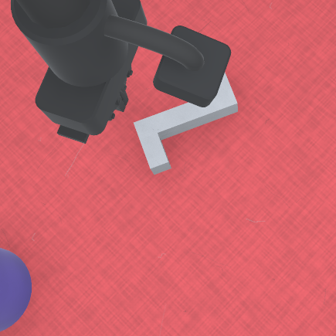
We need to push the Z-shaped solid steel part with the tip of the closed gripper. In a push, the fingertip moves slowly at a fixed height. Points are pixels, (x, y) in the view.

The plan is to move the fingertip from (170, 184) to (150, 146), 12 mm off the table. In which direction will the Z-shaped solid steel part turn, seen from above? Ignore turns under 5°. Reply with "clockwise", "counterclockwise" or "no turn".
clockwise
